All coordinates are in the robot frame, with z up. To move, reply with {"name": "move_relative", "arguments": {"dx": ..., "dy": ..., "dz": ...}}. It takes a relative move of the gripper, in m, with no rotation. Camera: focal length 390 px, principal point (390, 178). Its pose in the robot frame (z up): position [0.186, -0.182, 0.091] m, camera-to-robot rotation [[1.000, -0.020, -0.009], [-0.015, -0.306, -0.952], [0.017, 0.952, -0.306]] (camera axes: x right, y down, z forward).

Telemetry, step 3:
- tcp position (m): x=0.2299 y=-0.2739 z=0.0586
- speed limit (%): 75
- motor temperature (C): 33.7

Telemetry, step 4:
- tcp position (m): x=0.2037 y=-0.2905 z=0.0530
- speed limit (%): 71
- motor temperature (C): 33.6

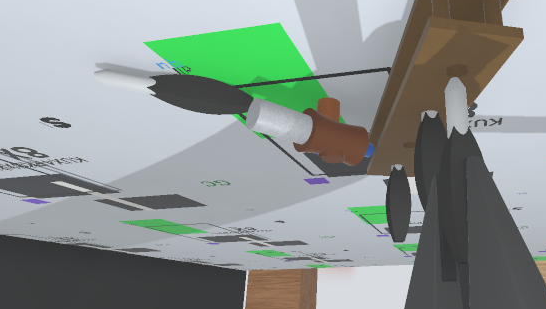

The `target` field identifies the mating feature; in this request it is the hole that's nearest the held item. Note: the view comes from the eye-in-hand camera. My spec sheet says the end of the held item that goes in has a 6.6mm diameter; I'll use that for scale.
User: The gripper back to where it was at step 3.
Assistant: {"name": "move_relative", "arguments": {"dx": 0.0262, "dy": 0.0166, "dz": 0.0056}}
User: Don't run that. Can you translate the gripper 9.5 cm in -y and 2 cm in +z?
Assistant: {"name": "move_relative", "arguments": {"dx": 0.0000, "dy": -0.0950, "dz": 0.0200}}
